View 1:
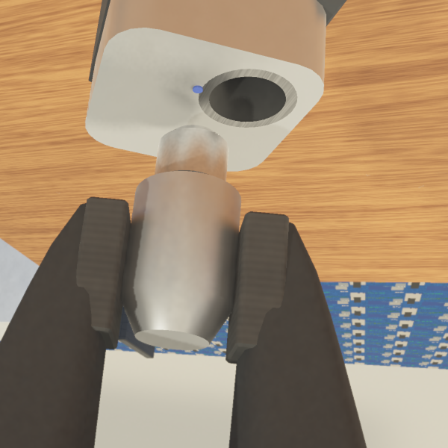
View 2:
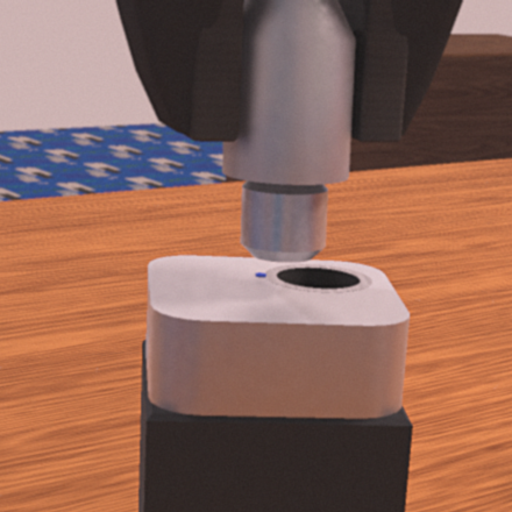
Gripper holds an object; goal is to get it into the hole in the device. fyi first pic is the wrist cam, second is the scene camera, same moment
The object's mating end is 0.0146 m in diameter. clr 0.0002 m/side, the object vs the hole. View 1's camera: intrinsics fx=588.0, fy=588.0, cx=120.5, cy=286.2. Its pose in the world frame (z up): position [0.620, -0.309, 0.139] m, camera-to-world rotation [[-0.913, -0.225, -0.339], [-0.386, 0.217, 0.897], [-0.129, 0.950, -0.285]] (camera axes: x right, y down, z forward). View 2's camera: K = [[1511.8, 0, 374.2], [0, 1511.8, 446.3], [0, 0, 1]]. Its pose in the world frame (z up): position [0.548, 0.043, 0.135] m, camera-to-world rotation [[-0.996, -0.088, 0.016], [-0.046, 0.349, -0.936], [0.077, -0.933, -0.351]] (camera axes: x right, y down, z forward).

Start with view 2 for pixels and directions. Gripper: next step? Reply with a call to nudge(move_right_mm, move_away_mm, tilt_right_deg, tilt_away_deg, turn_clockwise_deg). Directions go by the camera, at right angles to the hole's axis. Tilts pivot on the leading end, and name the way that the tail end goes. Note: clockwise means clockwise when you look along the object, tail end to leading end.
nudge(6.5, 9.6, 1, -2, 0)
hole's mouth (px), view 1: (247, 100)
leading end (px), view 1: (194, 139)
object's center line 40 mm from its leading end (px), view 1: (173, 321)
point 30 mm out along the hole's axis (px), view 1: (236, 239)
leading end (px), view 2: (282, 256)
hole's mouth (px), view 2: (318, 278)
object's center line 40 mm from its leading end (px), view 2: (291, 14)
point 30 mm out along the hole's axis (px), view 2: (329, 108)
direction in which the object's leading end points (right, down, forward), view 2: [-0.06, 0.95, 0.32]
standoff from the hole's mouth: 5.9 mm
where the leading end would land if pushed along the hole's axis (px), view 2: (280, 289)
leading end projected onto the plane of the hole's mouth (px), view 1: (196, 115)
